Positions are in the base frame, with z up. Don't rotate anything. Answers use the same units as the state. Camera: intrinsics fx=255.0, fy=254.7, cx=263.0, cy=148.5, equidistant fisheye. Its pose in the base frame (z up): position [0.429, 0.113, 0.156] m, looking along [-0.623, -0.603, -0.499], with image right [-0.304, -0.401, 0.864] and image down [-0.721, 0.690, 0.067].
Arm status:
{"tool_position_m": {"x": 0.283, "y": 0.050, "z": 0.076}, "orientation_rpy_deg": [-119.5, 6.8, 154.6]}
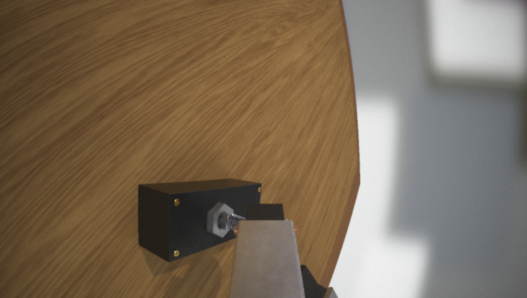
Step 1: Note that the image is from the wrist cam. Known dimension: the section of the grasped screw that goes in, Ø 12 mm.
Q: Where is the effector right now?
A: {"x": 0.283, "y": 0.050, "z": 0.076}
